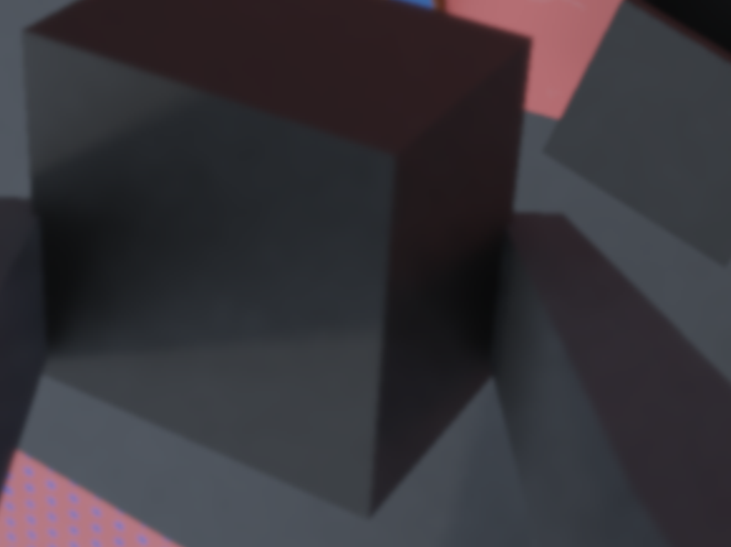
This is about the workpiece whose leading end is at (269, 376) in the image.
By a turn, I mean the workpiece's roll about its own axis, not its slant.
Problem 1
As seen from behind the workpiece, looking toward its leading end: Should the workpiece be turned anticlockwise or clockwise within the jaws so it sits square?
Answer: anticlockwise
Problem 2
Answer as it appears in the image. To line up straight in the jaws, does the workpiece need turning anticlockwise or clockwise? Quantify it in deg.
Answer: 32 degrees anticlockwise
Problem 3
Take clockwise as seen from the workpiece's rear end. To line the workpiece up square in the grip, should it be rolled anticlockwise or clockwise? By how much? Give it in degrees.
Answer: 32 degrees anticlockwise
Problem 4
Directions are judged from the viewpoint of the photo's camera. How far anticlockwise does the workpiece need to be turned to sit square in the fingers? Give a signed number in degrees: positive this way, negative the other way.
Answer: 32
